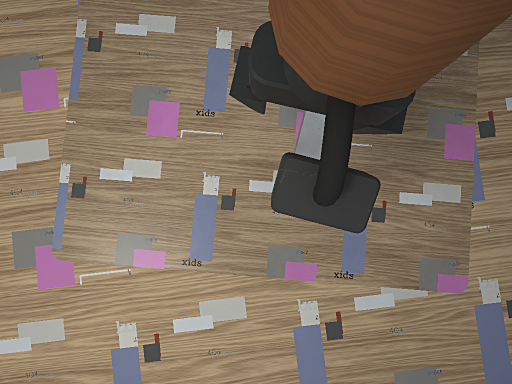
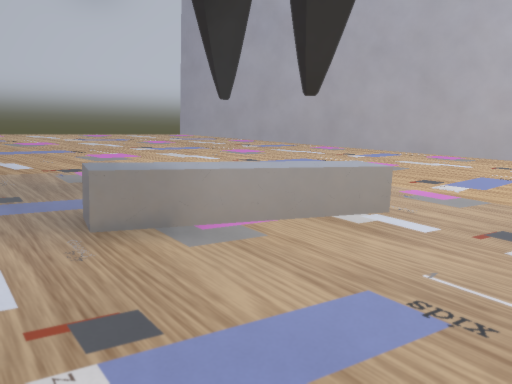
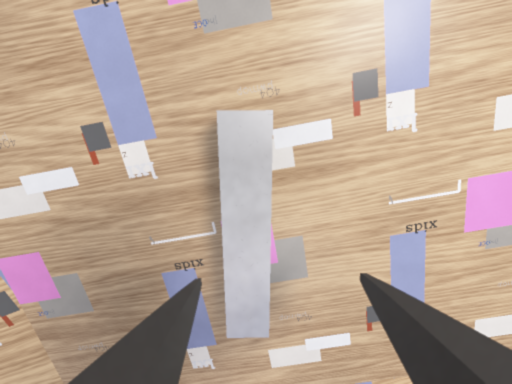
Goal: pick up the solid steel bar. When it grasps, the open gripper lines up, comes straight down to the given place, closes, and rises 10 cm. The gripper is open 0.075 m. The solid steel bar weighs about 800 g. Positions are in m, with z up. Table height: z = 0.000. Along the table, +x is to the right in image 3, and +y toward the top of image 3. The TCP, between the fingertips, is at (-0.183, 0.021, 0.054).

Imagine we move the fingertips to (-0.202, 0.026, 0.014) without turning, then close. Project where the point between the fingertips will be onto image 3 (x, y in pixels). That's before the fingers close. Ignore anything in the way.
(244, 232)

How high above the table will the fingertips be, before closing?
0.014 m

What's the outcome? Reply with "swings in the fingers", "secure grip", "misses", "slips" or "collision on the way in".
secure grip
